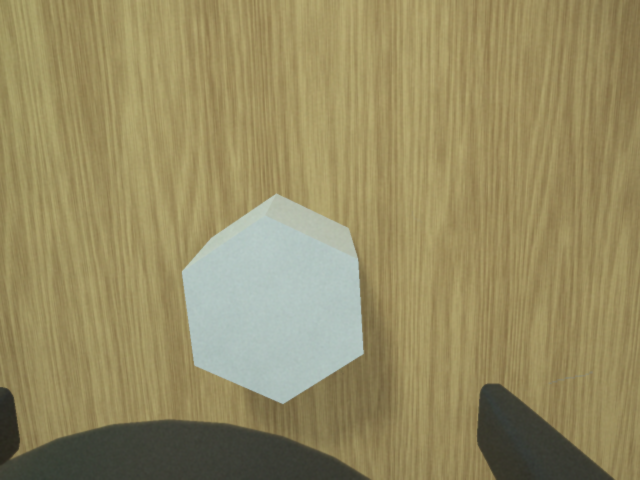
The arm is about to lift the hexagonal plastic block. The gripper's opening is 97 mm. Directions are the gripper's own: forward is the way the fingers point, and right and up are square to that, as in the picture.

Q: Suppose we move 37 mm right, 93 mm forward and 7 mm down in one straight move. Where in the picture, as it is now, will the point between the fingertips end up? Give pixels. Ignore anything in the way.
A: (373, 301)

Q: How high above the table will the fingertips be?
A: -3 mm

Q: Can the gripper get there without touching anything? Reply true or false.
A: false
